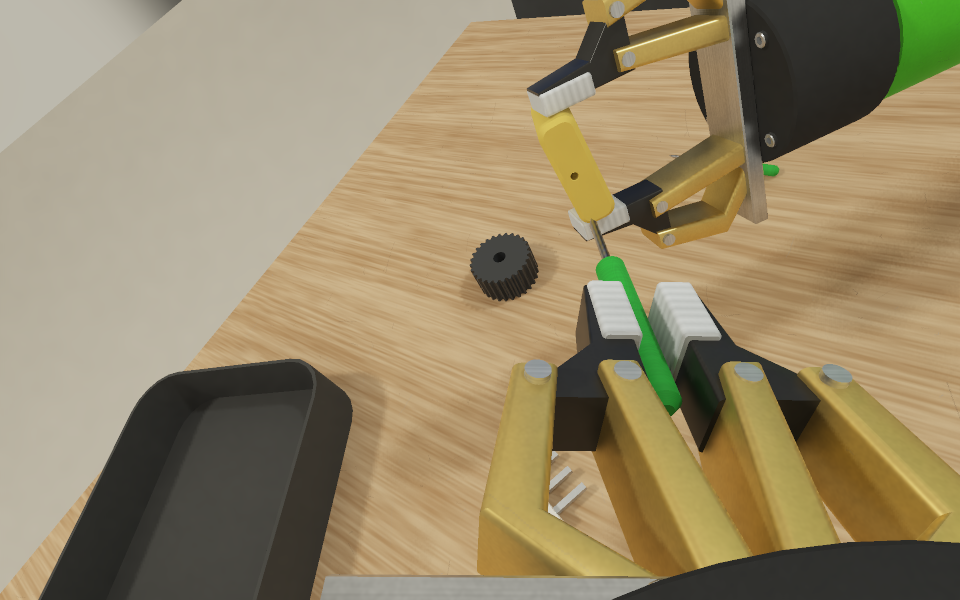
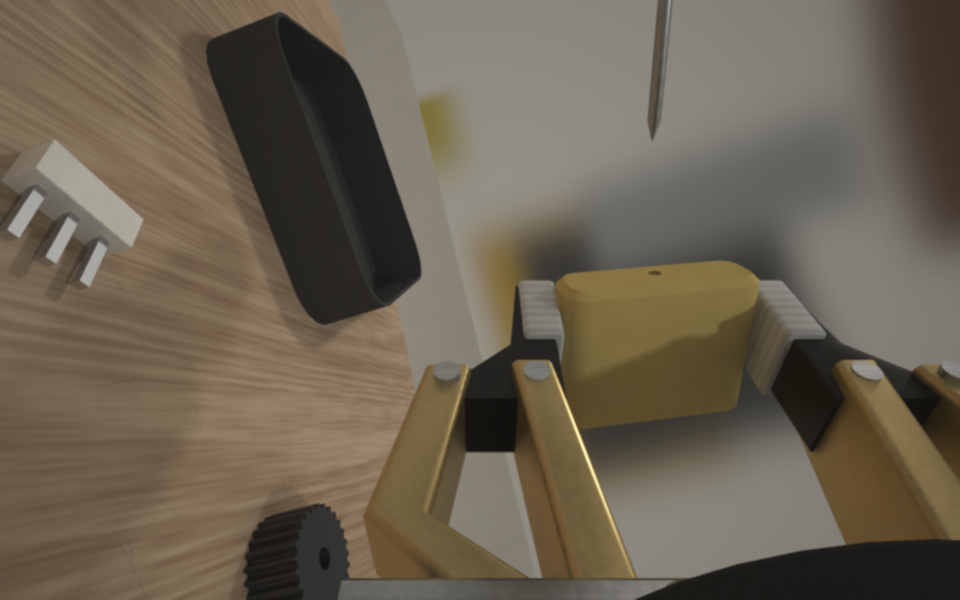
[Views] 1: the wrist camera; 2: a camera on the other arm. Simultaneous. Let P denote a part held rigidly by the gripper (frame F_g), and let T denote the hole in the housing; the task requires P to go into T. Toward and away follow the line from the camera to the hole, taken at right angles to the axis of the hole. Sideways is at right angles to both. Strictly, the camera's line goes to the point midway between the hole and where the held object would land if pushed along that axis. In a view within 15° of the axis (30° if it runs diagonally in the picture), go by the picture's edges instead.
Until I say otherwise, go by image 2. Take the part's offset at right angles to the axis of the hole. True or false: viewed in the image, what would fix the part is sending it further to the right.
True
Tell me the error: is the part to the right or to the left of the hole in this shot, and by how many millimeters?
To the left, 3 millimeters
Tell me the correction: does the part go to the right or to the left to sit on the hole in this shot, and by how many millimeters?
To the right, 3 millimeters
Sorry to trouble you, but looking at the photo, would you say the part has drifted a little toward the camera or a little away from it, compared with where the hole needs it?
toward
